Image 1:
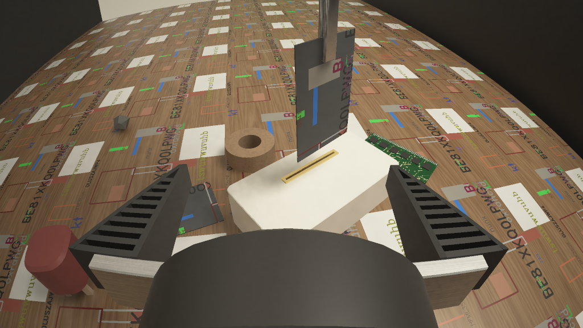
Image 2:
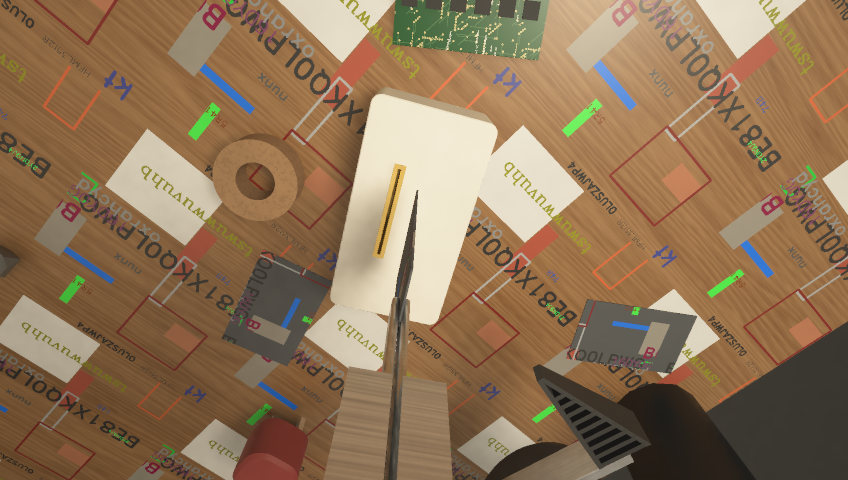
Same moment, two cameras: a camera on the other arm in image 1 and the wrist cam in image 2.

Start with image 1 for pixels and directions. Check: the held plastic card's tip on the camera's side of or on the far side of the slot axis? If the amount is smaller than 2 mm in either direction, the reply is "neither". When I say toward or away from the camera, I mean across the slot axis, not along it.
Camera's side

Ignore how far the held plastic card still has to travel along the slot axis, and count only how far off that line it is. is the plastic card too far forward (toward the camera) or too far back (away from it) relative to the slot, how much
too far forward, 8.7 mm

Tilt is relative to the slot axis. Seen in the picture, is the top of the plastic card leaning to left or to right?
left

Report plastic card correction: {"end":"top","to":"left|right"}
{"end":"top","to":"right"}

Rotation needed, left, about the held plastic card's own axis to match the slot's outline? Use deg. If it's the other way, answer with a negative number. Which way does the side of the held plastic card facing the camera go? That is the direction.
2

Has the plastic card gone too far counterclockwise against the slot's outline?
Yes

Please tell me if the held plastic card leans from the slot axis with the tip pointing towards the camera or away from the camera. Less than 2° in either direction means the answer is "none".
none

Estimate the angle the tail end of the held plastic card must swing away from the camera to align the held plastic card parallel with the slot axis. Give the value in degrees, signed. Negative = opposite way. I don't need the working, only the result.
1
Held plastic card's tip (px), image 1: (323, 146)
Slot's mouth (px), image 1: (311, 164)
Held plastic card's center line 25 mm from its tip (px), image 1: (324, 118)
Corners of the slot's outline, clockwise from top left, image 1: (286, 178), (333, 151), (334, 152), (287, 179)
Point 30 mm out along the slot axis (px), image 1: (313, 135)
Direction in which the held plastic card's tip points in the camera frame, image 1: [0.03, 0.73, 0.68]
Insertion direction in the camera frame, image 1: [0.00, 0.75, 0.67]
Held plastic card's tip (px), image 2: (407, 236)
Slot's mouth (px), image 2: (388, 213)
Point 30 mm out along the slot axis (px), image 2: (385, 232)
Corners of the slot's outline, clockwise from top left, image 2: (397, 170), (400, 171), (380, 253), (377, 252)
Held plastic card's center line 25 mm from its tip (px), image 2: (405, 257)
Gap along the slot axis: 26.8 mm
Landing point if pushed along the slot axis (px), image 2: (408, 218)
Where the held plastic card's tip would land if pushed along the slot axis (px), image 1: (321, 172)

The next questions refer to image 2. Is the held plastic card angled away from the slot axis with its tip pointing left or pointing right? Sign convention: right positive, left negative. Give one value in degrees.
0
